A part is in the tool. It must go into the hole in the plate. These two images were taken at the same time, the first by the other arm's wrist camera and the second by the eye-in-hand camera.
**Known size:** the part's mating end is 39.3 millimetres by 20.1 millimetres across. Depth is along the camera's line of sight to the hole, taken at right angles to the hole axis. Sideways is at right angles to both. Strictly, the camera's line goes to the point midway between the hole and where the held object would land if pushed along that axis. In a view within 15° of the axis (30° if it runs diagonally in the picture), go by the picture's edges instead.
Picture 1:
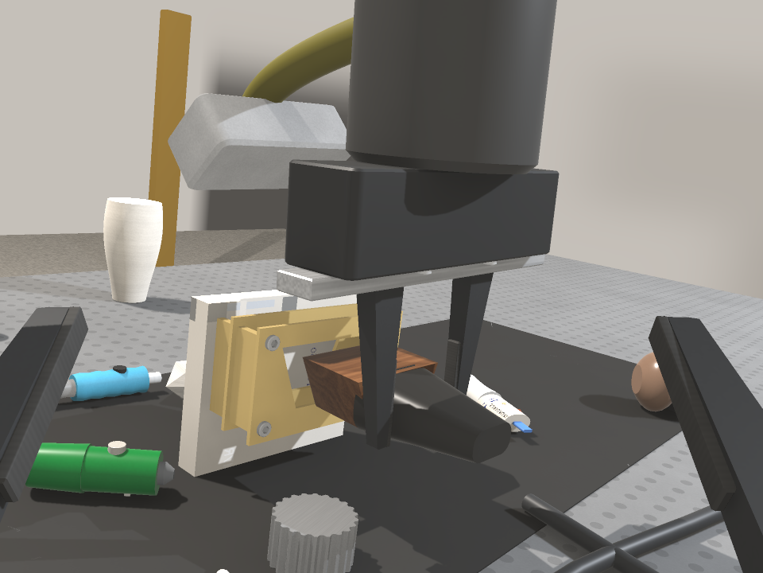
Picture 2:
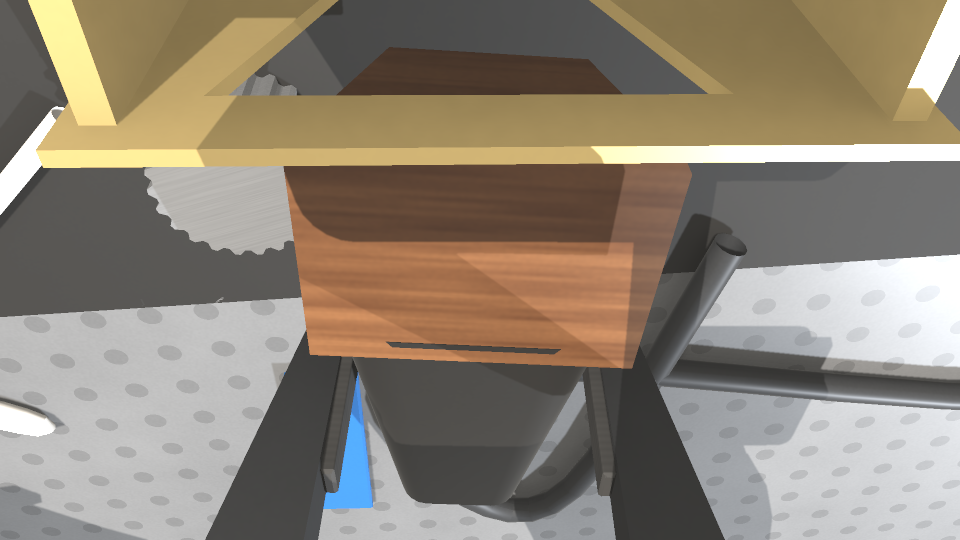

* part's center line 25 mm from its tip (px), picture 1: (386, 394)
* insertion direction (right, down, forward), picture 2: [0.02, -0.73, -0.69]
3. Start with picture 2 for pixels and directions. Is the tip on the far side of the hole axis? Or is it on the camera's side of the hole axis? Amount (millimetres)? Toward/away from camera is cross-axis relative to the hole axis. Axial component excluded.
0.5 mm to the camera's side
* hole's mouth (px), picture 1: (326, 371)
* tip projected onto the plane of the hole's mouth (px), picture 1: (330, 369)
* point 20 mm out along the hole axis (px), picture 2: (467, 205)
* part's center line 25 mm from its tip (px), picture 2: (475, 272)
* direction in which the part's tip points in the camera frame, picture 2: [0.06, -0.73, -0.68]
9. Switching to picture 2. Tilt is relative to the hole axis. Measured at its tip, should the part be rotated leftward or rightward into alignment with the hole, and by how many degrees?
Leftward, 2°
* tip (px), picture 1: (339, 373)
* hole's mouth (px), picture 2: (468, 46)
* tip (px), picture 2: (489, 95)
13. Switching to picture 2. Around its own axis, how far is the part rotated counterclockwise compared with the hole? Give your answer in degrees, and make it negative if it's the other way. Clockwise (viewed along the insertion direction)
3
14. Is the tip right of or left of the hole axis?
right
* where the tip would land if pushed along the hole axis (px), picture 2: (491, 49)
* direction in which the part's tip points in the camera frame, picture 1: [-0.69, -0.22, 0.69]
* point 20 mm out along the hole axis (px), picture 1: (363, 388)
